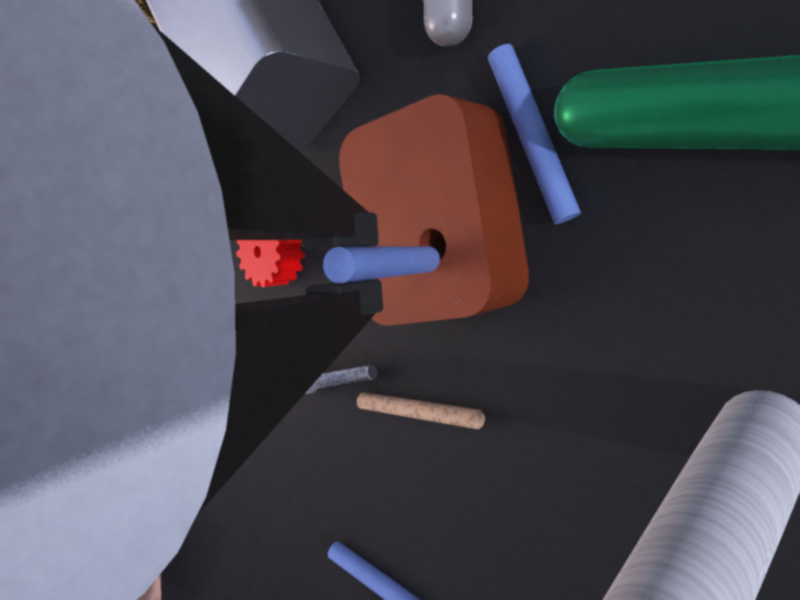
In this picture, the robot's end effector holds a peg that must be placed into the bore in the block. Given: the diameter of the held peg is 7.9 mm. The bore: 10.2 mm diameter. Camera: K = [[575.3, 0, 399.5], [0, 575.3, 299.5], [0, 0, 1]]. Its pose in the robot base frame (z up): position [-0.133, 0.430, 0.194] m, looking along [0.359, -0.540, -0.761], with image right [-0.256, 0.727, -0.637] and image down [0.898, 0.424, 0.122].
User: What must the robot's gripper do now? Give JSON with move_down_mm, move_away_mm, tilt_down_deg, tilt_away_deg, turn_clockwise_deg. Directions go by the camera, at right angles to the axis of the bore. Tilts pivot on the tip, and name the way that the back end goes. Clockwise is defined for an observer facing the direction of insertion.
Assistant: {"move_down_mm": -4.0, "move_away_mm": -1.2, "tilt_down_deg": 1, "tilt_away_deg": 17, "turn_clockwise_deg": 0}
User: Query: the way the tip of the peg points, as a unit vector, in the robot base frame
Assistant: [0.15, -0.24, -0.96]
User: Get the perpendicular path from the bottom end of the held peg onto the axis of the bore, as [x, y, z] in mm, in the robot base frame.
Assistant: [-4.1, -0.7, 0.0]
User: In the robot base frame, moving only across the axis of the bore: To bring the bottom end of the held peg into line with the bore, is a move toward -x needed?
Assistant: Yes
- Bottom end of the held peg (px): (427, 259)
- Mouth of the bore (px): (431, 245)
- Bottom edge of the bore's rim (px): (433, 262)
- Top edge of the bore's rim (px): (430, 228)
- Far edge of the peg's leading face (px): (415, 260)
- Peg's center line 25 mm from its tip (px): (394, 261)
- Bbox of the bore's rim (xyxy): [418, 228, 445, 262]
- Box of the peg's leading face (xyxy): [415, 246, 439, 272]
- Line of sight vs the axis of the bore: 36.5°
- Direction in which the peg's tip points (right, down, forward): [0.40, -0.09, 0.91]
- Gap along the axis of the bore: 1 mm
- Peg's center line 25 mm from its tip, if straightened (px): (372, 265)
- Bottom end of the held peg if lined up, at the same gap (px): (429, 245)
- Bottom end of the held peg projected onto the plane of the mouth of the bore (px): (429, 259)
